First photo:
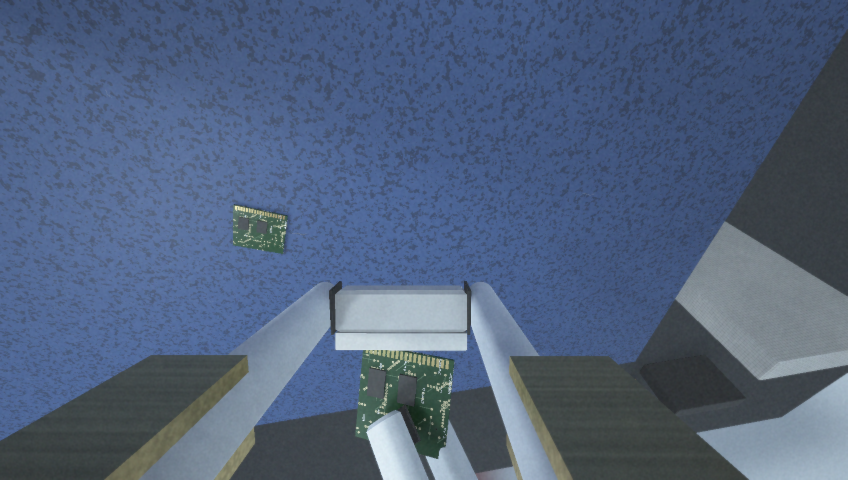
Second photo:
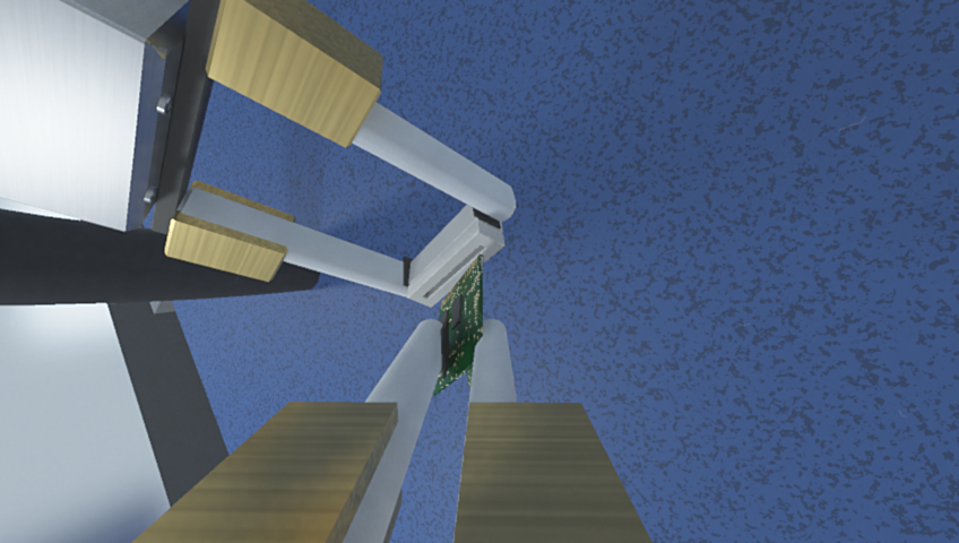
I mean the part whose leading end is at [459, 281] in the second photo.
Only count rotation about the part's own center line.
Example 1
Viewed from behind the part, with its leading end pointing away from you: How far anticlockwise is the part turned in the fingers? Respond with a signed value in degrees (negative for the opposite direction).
-28

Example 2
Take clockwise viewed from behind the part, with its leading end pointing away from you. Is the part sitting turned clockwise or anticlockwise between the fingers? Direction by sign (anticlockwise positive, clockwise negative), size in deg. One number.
-28
